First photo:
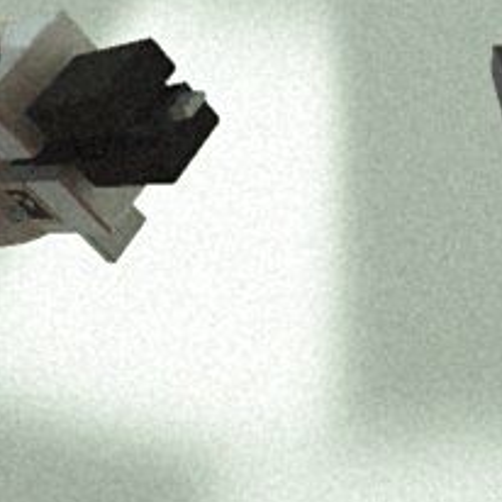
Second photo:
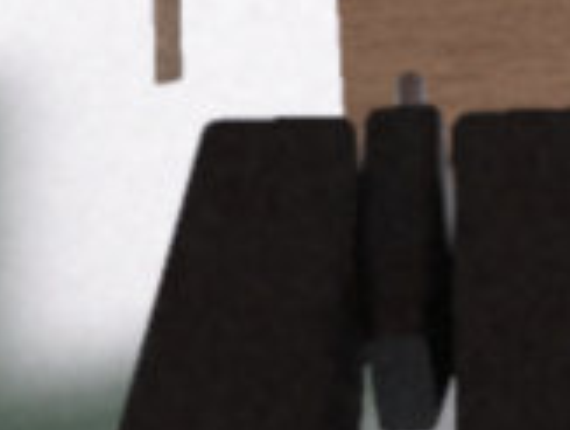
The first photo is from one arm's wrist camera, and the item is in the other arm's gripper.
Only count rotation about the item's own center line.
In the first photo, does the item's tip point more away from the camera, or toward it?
Toward
